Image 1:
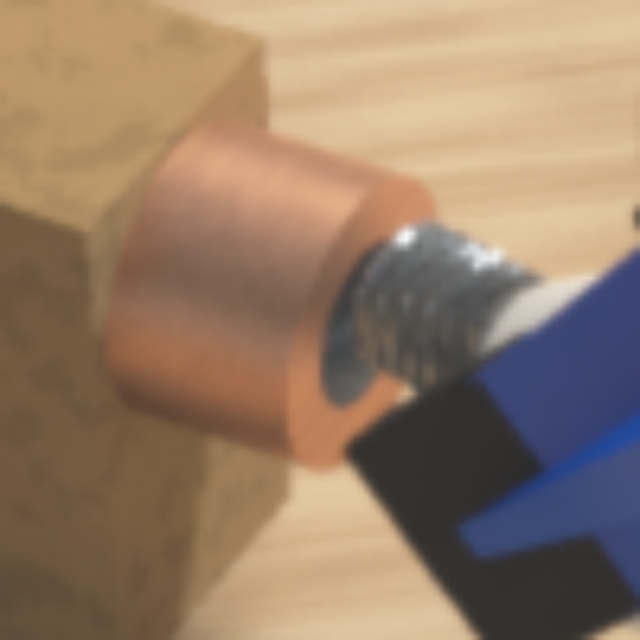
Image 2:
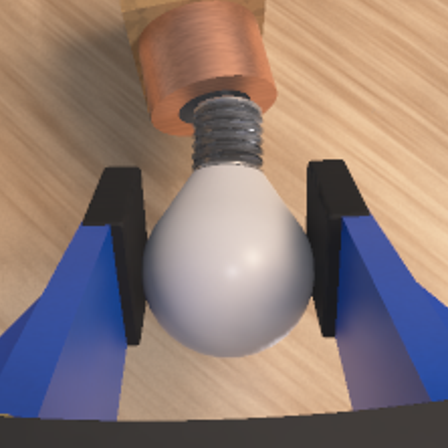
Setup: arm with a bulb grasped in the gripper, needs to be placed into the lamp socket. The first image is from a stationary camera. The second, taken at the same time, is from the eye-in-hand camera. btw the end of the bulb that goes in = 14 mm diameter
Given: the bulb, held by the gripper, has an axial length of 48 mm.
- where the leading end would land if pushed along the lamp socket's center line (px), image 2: [225, 99]
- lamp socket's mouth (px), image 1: [364, 324]
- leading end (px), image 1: [400, 291]
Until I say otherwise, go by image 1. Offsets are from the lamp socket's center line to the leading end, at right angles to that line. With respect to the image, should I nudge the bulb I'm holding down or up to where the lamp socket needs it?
down
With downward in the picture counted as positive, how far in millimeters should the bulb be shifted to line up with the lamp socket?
+3.6 mm
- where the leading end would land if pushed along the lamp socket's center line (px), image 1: [376, 283]
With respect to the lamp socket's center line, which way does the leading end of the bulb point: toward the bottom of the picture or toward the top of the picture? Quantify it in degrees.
9.0° up
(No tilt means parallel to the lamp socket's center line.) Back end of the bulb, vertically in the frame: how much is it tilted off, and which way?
9.0°, down
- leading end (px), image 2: [227, 110]
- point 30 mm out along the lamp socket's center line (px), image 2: [249, 249]
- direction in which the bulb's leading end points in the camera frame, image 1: [-0.80, -0.38, 0.46]
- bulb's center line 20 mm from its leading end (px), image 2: [227, 207]
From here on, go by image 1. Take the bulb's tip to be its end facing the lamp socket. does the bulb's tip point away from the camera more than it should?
yes
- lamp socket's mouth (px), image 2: [214, 108]
